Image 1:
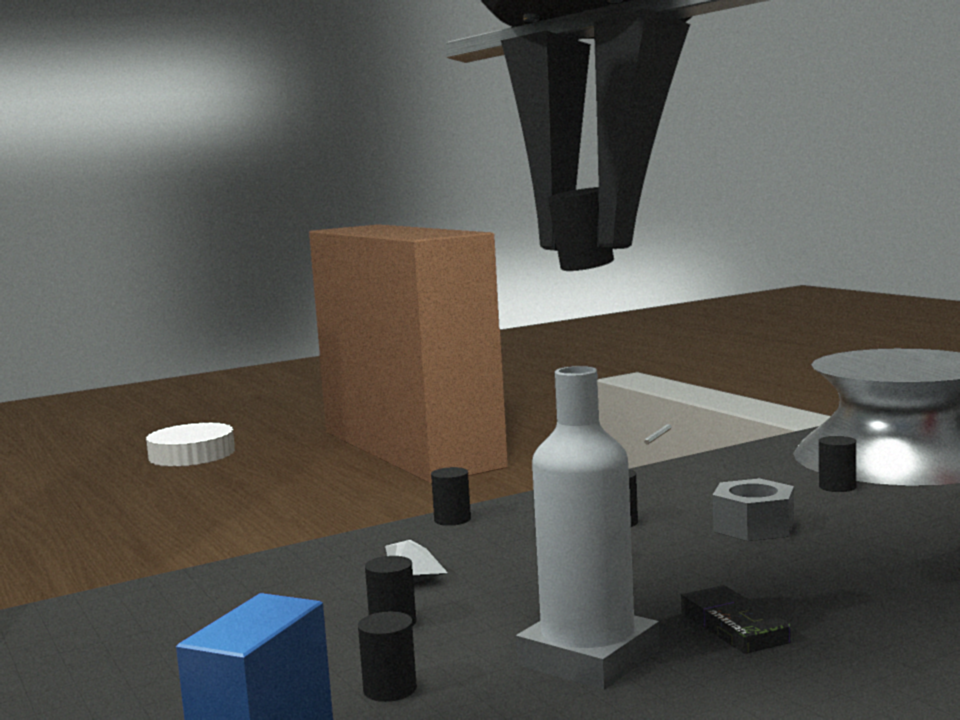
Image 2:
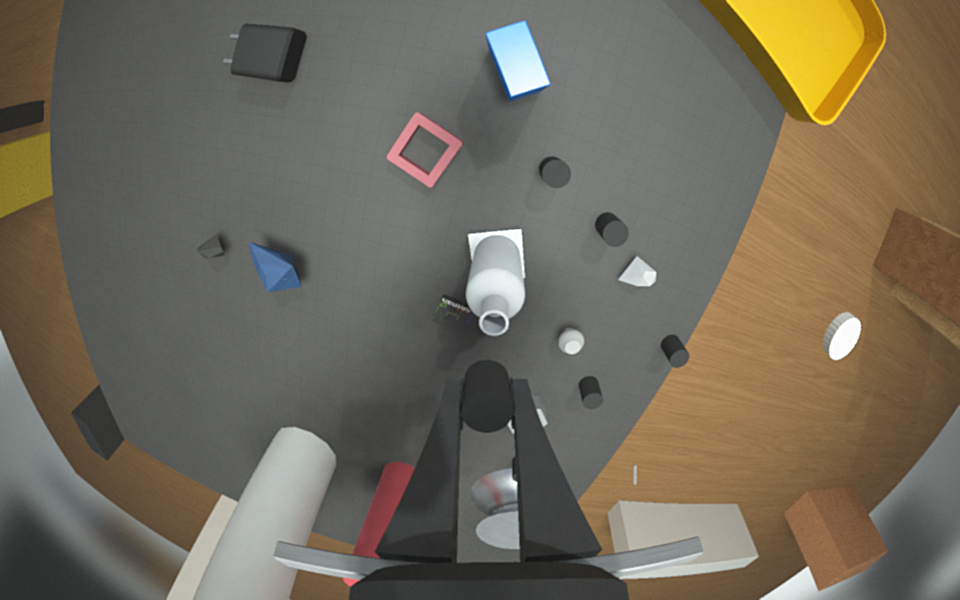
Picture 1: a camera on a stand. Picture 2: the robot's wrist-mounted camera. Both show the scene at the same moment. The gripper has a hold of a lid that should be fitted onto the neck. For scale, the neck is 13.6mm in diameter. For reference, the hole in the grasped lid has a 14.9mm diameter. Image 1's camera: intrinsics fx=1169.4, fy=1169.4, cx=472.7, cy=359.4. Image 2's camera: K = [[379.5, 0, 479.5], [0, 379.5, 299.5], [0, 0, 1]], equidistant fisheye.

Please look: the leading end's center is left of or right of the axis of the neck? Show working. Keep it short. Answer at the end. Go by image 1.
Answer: Leading end at (587, 264), neck at (575, 370)
Gap along the axis ≈ 33.6 mm
Pushed straight on, it lands at (591, 367)
Its miss has a component of 16.0 px right
Scale that way ≈ 3.11 px/mm
Offset = 16.0 / 3.11 = 5.1 mm
Final answer: right

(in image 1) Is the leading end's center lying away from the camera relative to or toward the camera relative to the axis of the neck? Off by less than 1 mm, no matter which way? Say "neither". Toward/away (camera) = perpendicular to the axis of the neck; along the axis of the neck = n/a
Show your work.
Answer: Image 1: leading end at (587, 264), neck at (575, 370)
Image 2: leading end at (486, 378), neck at (494, 323)
Let g be the gap along the axis, d the offset away from image 1's camera, and s the offset to the right in image 1
s ≈ 5.2 mm
In image 1 it looks 33.5 mm out along the axis: 0.98 g + 0.19 d = 33.5
In image 2 it looks -1.8 mm across the axis (right is positive): 0.67 d - 0.74 s = -1.8
Solving: g = 33.6 mm, d = 3.1 mm
Final answer: away

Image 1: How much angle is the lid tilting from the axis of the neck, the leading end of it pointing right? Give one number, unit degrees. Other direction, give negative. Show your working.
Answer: Leading end at (587, 264)
20 mm back along its center line: (576, 203)
If it were straight, that would be at (584, 201)
The difference has a component of 8.1 px left
At about 3.18 px/mm, that's 8.1 / 3.18 = 2.5 mm
Its tail end leans asin(2.5 / 20) = 7° that way, so its leading end points right
Final answer: 7

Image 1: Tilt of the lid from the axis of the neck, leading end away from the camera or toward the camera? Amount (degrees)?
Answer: away, 4°
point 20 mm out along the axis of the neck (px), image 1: (573, 308)
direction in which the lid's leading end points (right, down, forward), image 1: [0.19, 0.95, 0.24]
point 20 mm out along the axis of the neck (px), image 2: (492, 347)
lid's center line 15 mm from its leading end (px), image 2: (486, 400)
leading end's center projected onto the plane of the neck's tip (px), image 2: (489, 333)
